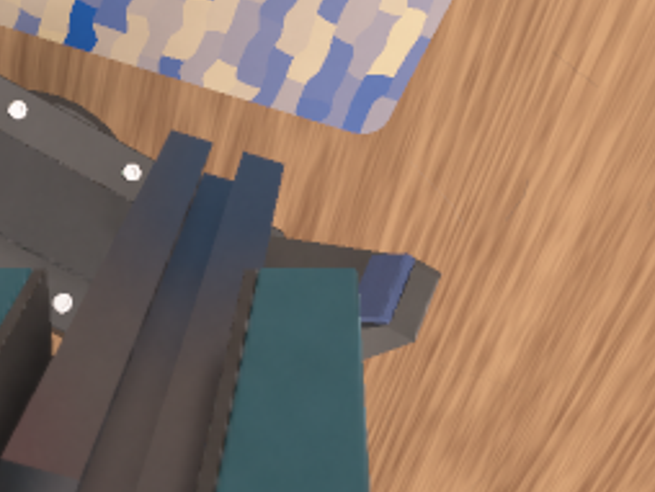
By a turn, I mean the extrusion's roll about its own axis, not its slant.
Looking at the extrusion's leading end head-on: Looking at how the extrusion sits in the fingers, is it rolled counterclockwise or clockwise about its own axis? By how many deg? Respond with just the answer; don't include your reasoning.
counterclockwise, 18°
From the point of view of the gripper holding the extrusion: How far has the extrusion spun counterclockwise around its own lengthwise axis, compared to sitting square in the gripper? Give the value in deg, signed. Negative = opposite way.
-18
